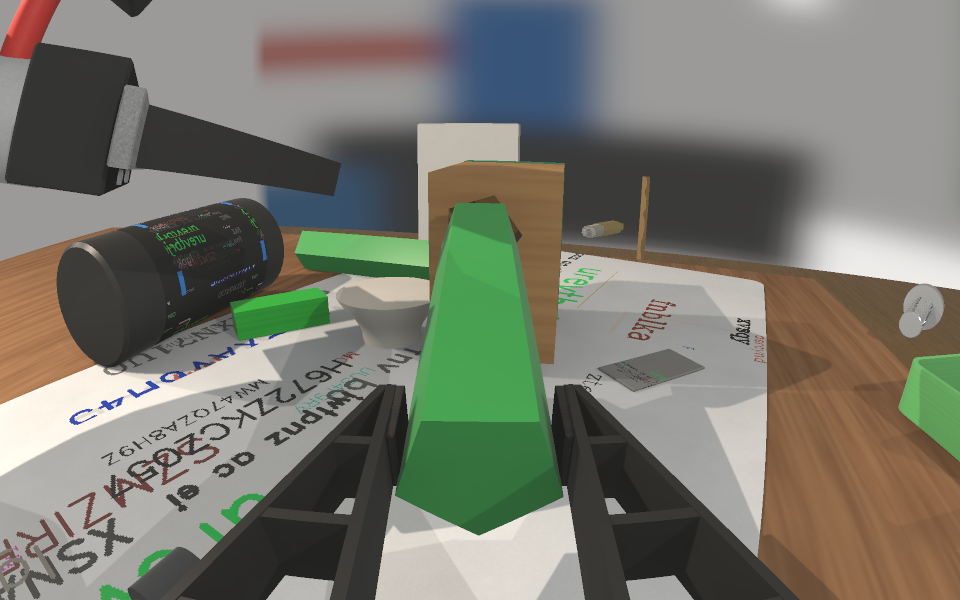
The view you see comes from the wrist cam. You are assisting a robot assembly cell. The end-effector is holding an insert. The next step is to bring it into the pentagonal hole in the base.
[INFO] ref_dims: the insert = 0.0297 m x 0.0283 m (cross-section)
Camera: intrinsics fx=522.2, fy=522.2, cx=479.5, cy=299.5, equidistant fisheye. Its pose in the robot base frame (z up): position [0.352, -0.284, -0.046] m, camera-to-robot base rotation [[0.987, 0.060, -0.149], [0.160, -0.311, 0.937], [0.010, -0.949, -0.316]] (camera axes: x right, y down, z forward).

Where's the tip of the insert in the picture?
(479, 234)
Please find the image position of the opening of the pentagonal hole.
(481, 233)
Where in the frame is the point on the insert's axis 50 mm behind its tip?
(479, 288)
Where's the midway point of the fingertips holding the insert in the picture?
(480, 411)
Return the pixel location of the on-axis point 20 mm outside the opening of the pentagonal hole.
(472, 244)
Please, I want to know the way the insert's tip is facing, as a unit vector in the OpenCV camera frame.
[0.00, -0.43, 0.90]
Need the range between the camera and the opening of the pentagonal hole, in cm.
20.5 cm
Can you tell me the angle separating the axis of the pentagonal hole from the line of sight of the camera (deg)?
14.3°
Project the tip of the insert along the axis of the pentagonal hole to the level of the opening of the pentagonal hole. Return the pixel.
(481, 232)
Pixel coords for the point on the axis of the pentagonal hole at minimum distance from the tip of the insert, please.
(479, 235)
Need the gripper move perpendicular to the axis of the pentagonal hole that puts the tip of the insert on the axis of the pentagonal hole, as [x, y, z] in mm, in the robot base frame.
[0.0, 0.0, -0.3]
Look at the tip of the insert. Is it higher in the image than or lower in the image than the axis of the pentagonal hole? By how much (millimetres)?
Higher, 0.3 mm
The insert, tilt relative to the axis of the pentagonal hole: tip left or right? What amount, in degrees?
Left, 9.1°
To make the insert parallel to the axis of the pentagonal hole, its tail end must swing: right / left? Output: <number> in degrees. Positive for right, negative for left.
-9.1
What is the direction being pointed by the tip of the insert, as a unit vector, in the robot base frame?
[-0.16, 0.98, 0.12]
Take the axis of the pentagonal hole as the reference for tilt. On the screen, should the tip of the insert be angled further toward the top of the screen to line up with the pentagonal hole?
No
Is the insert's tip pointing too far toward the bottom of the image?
No
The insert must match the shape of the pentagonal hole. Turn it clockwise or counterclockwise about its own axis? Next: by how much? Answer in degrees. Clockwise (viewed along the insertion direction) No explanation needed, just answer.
Counterclockwise, 18.6°
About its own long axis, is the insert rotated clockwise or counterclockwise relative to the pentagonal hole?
Clockwise
